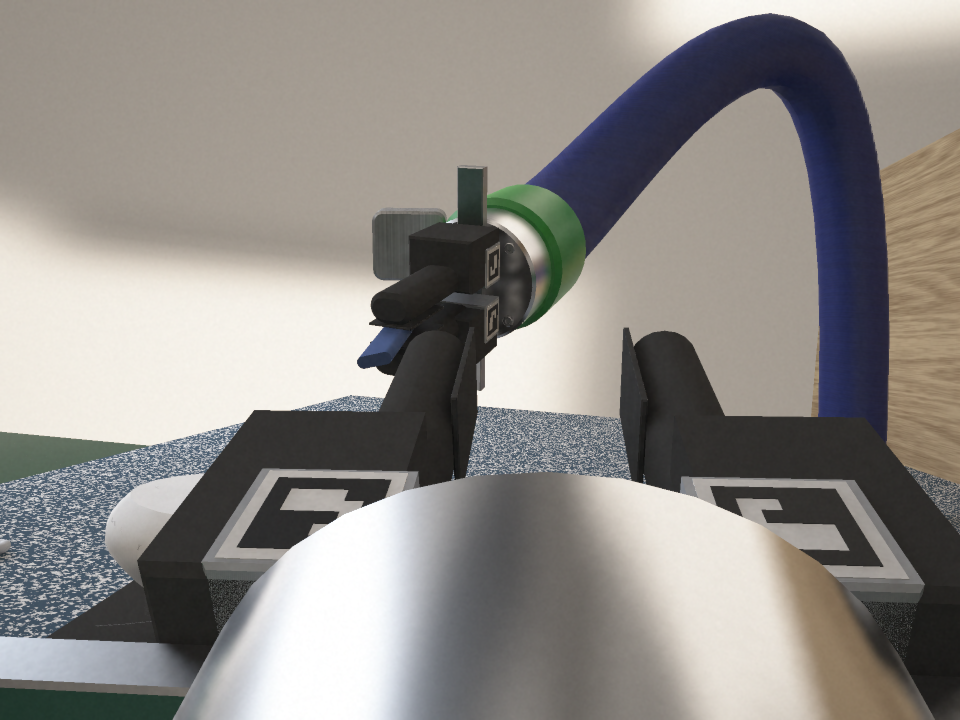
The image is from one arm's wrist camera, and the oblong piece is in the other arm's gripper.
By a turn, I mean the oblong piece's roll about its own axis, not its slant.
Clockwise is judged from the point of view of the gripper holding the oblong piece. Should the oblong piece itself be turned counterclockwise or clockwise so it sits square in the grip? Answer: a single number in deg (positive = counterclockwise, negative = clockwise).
+16

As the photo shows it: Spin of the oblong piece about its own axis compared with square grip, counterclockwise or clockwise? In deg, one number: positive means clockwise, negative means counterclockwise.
-16
